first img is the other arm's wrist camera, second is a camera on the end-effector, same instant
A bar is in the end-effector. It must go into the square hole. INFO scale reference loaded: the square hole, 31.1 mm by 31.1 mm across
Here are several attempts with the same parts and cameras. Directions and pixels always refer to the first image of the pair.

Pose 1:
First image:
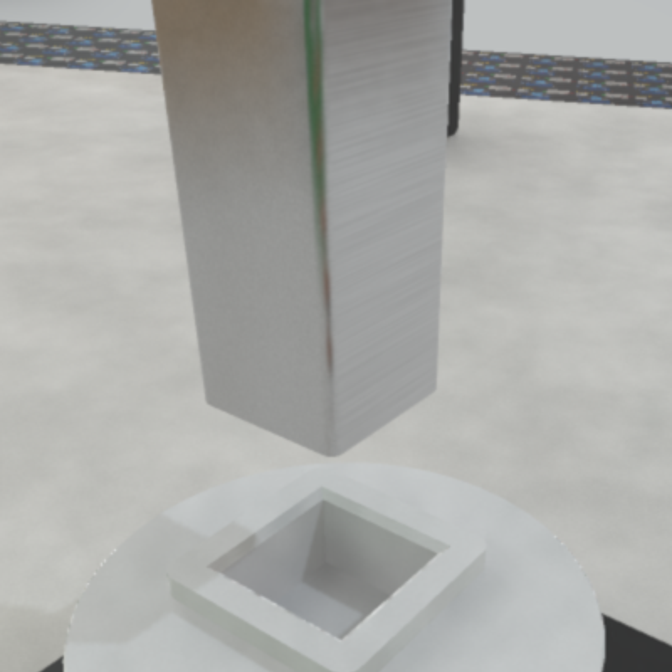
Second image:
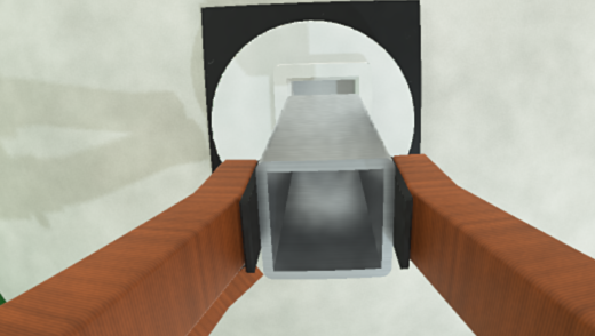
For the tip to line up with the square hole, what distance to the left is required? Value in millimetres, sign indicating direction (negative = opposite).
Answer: 0.0
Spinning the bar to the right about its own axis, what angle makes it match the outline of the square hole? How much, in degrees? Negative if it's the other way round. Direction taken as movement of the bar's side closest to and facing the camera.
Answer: 0
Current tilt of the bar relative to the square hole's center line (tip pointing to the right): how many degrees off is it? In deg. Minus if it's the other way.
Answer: 0
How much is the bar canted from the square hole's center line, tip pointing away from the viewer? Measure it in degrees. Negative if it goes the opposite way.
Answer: 0
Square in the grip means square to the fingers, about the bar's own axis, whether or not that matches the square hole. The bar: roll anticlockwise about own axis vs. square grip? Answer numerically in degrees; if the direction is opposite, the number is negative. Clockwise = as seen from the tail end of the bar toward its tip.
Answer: 0
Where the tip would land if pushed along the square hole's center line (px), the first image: (330, 556)

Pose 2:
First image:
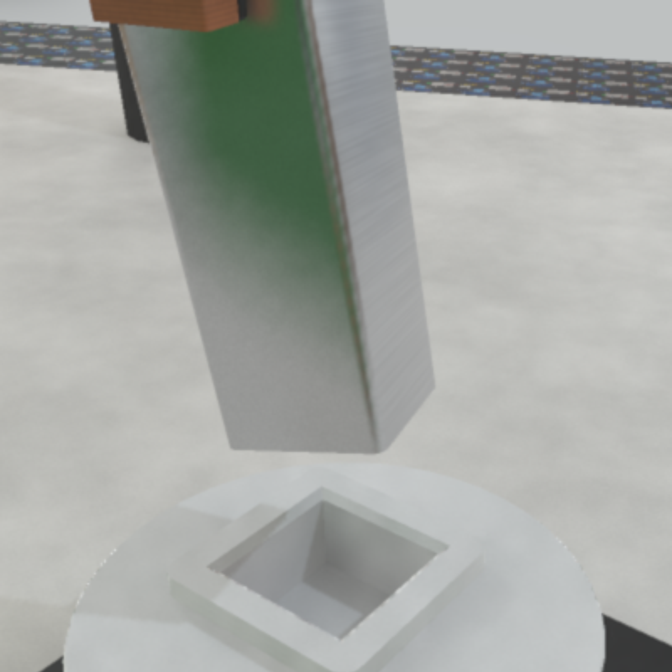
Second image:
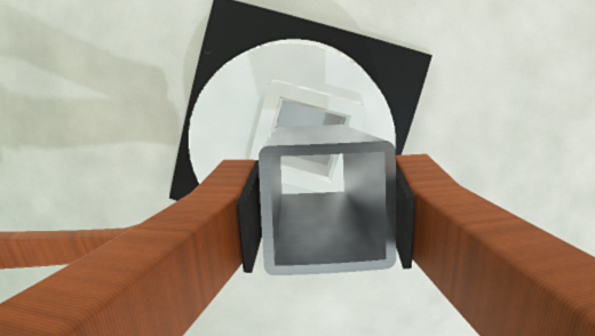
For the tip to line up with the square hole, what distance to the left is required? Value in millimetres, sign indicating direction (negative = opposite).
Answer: 2.2
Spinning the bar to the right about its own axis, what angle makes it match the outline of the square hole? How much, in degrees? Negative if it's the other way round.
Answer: -17
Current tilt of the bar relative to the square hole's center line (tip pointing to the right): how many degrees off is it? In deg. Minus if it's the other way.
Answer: 8
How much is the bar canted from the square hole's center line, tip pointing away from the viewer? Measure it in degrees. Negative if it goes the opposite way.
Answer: -8
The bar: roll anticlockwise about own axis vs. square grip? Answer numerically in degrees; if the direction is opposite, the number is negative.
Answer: 0
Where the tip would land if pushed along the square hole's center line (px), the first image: (341, 546)
